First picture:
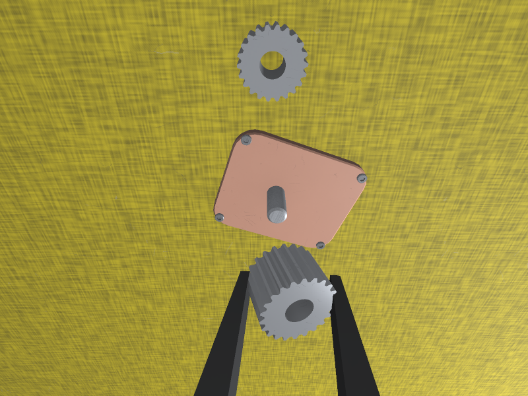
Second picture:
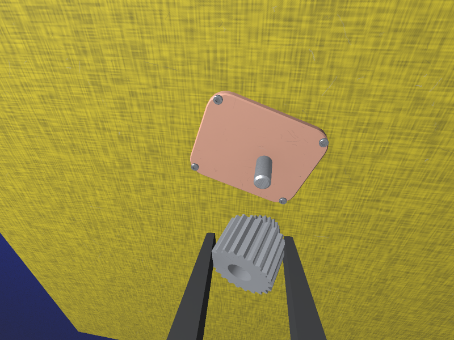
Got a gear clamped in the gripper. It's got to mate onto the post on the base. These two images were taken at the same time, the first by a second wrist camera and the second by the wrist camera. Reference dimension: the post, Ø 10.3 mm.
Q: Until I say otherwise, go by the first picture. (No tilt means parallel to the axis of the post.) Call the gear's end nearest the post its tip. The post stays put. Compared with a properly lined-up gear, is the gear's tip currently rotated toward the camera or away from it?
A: The tip is rotated 4° away from the camera.

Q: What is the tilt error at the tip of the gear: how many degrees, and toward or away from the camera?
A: 4° away from the camera

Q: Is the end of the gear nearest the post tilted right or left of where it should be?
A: left

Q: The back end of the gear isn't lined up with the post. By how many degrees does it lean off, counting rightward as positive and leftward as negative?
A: +17°

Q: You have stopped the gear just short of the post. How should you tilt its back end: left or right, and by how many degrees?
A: Left, 17°
